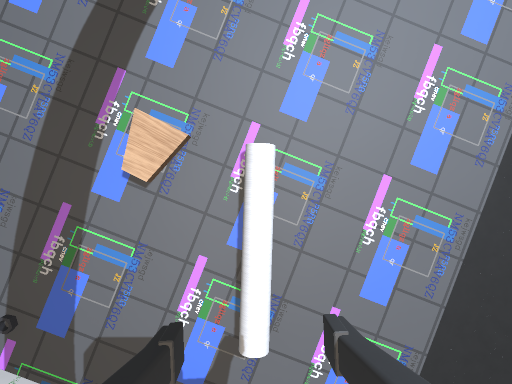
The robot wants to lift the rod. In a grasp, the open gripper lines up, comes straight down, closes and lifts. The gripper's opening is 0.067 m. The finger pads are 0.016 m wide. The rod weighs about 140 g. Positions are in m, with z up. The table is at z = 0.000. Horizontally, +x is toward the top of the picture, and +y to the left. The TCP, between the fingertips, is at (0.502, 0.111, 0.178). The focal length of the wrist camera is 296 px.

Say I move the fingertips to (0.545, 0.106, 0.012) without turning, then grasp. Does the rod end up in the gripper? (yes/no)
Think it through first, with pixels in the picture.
Open fingertips: (223, 221) and (287, 218)
Their height above the table: 0.012 m
Way in: clear.
The fingers overlap it by 0.019 m from their tips.
Width at the pads: 0.031 m
Once gripped, the pads press on it head-on.
Weight: about 140 g
Center of mass: (257, 247), 0.029 m horizontally from the middle of where it's gripped
The pads can hold that.
Answer: yes
